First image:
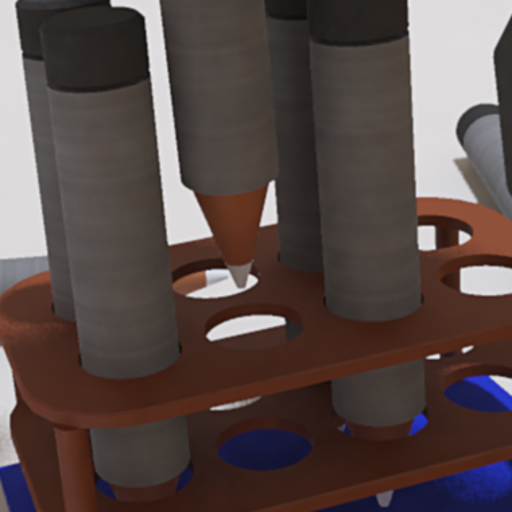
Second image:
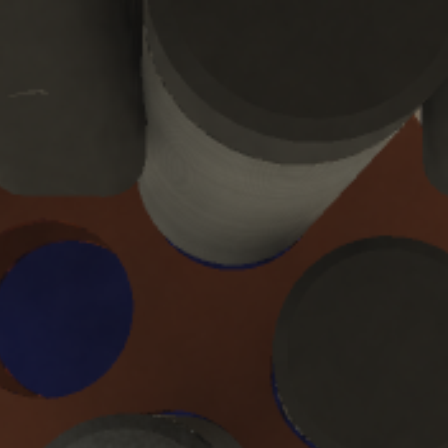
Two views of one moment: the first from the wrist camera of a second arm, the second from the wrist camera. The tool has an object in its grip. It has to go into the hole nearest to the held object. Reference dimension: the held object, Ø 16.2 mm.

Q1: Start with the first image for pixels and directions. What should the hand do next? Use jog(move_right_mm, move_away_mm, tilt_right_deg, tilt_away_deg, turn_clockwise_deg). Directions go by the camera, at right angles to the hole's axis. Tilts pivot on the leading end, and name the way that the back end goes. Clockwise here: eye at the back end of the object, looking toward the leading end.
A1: jog(1.7, -1.4, 1, 4, 0)
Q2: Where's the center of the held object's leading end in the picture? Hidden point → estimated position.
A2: (241, 286)
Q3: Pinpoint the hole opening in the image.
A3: (254, 325)
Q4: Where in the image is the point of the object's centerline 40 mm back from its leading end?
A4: (217, 63)
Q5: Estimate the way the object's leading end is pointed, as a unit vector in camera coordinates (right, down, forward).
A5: [0.12, 0.93, 0.35]
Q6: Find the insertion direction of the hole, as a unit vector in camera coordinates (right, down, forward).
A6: [0.10, 0.95, 0.28]
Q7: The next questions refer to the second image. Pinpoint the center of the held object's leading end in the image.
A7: (221, 195)
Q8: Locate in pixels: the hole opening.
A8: (232, 181)
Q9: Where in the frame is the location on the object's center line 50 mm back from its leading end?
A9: (253, 117)
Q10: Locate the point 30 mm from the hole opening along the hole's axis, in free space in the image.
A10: (224, 141)
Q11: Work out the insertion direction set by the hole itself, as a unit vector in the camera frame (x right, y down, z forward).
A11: [0.03, 0.18, 0.98]
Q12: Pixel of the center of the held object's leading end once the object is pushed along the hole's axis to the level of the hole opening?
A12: (223, 202)
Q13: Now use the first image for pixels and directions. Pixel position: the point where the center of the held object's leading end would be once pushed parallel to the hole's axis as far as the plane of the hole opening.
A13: (244, 322)
